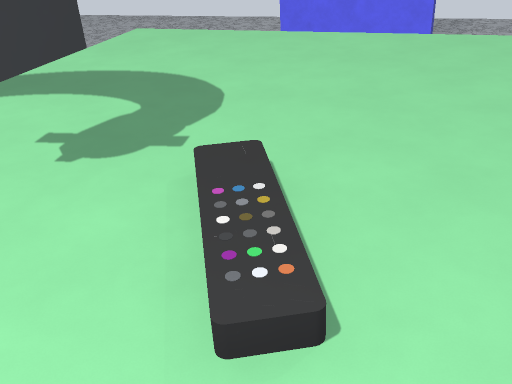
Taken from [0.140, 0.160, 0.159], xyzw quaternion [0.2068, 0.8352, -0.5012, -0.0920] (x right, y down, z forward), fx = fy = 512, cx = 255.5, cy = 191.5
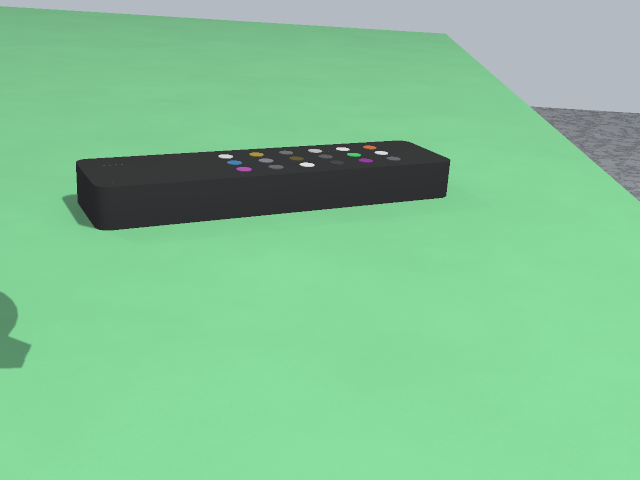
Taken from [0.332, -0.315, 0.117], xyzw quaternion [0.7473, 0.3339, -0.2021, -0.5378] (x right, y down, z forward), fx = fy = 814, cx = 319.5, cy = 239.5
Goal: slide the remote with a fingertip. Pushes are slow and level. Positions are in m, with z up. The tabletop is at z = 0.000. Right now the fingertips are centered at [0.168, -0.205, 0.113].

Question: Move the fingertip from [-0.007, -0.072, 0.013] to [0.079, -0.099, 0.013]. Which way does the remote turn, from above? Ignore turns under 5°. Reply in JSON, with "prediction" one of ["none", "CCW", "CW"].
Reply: {"prediction": "CCW"}
